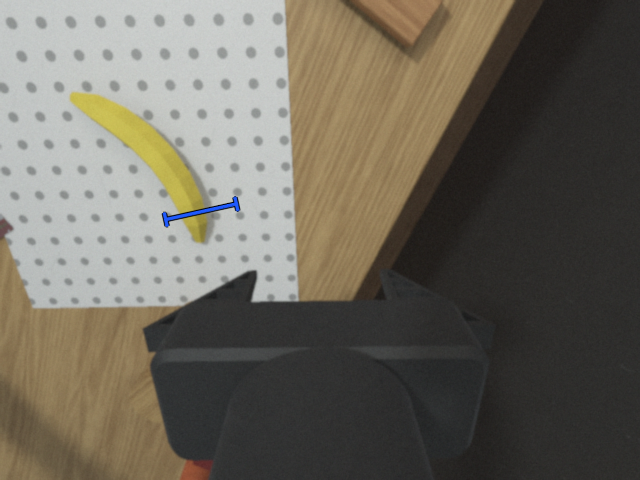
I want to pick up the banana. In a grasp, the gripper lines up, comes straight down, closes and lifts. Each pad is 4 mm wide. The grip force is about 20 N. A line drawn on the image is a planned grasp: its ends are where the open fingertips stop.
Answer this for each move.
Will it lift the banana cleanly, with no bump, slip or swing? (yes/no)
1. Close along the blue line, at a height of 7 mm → yes
